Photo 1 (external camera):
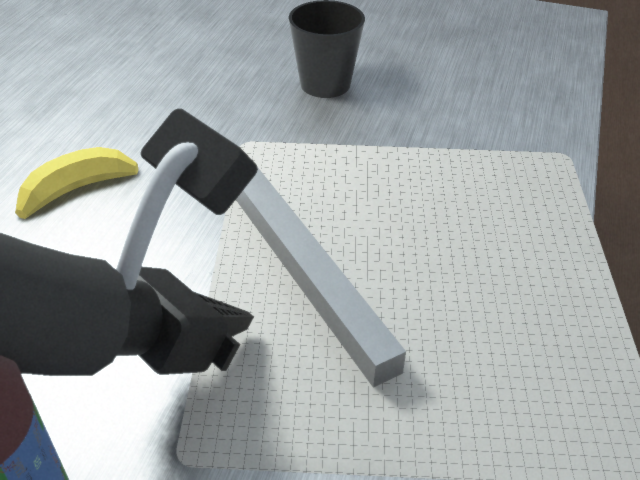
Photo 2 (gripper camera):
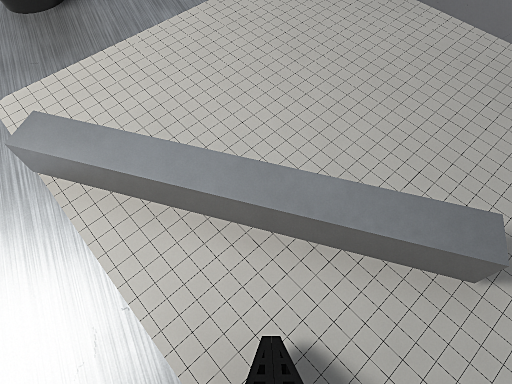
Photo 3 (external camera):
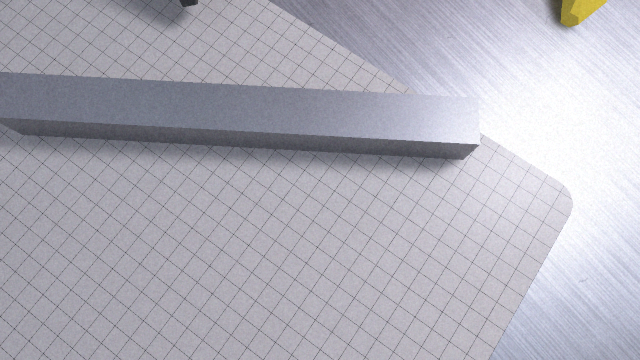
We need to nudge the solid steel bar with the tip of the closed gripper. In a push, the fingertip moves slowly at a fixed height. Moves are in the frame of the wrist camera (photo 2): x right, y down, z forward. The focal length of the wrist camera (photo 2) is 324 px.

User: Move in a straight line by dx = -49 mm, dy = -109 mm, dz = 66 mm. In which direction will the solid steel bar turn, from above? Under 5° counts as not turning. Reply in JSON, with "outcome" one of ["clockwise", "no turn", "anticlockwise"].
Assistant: {"outcome": "clockwise"}

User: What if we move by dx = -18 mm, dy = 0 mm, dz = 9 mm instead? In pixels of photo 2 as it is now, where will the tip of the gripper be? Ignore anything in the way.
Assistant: (230, 337)

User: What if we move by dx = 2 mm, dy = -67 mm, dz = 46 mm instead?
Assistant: (270, 191)

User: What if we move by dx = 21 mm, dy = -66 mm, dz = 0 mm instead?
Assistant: (319, 193)
